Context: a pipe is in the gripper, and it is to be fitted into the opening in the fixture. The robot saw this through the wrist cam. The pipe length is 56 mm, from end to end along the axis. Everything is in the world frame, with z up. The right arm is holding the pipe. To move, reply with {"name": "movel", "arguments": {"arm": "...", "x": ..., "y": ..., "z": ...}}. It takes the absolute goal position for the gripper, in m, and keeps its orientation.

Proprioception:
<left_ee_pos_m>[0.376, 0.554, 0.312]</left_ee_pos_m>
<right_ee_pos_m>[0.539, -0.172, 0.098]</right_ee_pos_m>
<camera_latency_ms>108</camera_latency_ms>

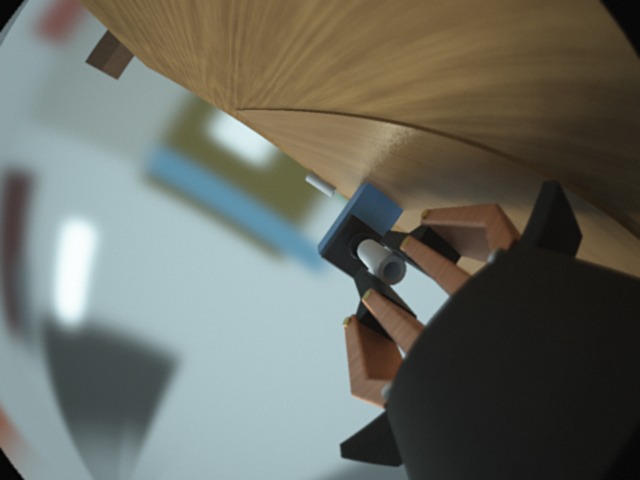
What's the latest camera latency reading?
108 ms
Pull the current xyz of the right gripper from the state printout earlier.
[0.539, -0.172, 0.098]
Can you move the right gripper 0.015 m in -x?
{"name": "movel", "arguments": {"arm": "right", "x": 0.524, "y": -0.172, "z": 0.098}}
